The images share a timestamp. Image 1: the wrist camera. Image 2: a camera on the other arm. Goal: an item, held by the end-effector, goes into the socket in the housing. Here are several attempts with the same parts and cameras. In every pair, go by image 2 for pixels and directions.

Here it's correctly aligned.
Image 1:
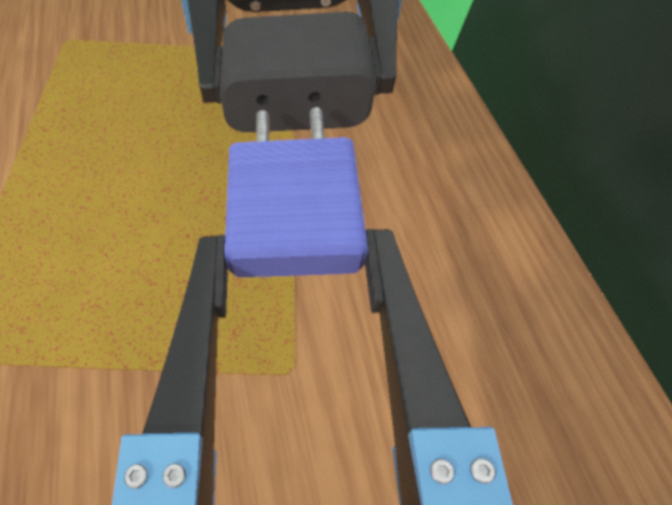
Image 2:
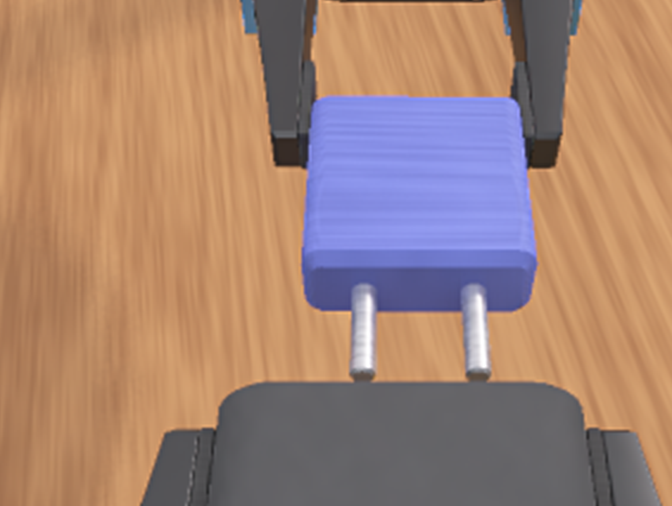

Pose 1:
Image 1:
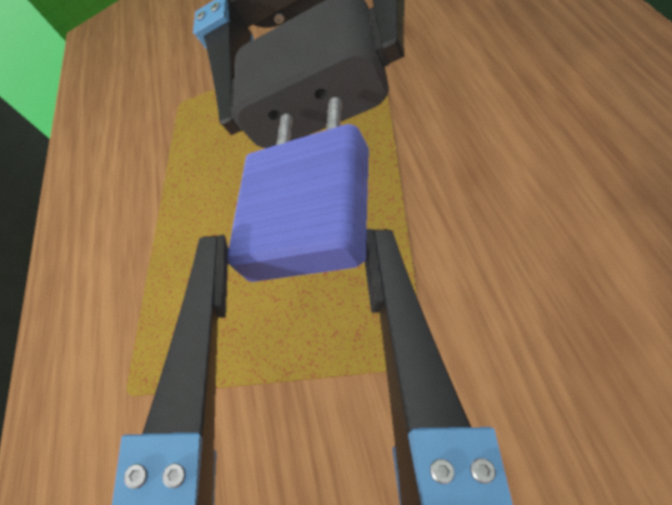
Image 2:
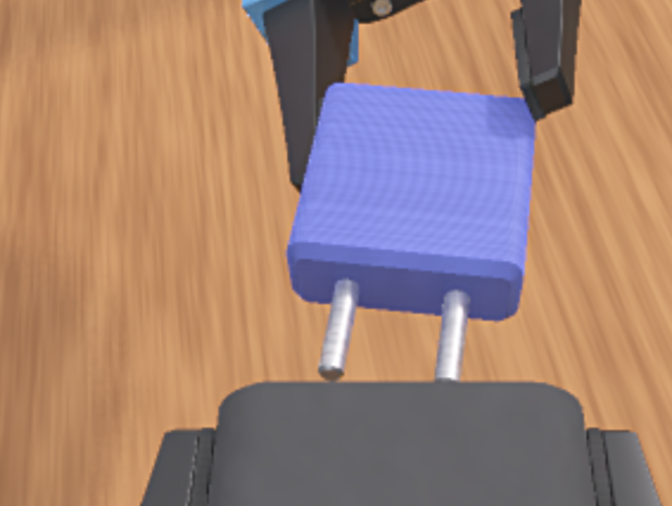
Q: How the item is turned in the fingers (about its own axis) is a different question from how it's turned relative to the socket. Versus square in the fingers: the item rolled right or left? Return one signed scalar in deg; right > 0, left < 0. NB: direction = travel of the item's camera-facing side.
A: 26.7

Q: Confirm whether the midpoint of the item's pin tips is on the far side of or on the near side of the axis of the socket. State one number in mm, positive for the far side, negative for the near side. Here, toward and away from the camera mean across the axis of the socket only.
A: -0.7

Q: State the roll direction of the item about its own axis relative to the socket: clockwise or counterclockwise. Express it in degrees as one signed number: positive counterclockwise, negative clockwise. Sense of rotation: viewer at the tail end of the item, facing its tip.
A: -0.4

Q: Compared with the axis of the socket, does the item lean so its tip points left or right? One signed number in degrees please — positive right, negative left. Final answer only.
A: -7.6

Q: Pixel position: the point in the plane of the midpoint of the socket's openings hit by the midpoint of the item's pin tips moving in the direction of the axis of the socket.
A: (387, 412)

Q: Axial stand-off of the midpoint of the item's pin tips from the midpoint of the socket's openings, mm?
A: 6.1 mm
